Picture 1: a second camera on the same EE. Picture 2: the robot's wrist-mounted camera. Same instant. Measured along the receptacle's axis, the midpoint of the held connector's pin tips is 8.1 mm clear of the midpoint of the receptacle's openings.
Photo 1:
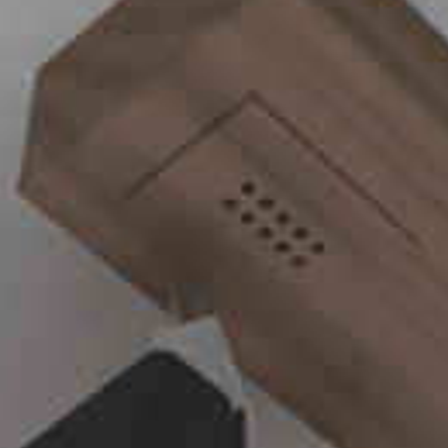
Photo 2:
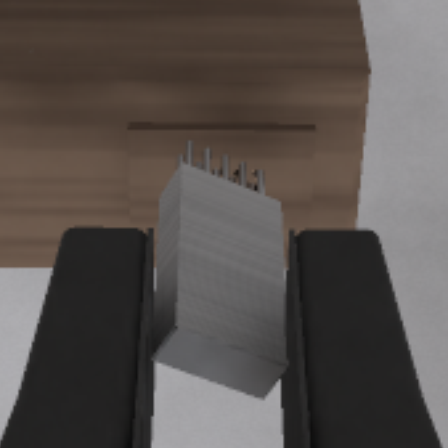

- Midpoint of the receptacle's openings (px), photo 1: (274, 226)
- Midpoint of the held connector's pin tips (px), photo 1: (206, 332)
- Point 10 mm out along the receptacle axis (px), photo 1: (277, 289)
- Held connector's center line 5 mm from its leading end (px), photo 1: (206, 367)
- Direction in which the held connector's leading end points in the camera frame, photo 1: [-0.02, -0.50, 0.86]
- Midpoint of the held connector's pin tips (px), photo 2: (220, 164)
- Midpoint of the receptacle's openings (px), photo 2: (221, 180)
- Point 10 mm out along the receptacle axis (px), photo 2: (221, 232)
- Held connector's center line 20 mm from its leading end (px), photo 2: (220, 279)
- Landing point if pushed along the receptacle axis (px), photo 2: (220, 124)
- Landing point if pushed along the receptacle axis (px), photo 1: (205, 281)
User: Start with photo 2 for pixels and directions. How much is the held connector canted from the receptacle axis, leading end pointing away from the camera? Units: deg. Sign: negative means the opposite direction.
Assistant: 0
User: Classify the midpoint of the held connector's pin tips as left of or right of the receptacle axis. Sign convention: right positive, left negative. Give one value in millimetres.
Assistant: 0
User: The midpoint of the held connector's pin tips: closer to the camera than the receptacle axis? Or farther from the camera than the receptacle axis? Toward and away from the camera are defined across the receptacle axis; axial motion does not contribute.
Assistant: Closer
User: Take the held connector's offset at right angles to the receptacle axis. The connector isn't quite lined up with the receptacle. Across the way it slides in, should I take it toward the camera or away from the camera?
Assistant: away
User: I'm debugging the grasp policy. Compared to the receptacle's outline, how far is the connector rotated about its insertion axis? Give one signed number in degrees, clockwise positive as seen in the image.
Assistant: 27°
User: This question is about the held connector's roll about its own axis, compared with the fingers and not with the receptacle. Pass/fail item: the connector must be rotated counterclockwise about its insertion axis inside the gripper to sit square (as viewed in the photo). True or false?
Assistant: True
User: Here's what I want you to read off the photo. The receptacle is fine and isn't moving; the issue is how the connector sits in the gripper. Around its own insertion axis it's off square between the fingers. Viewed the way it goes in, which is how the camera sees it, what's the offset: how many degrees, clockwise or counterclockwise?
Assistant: 27 degrees clockwise
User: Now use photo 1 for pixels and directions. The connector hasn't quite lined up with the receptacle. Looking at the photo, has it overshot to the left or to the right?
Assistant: It has overshot to the left.
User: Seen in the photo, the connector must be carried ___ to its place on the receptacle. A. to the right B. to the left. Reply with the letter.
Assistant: A
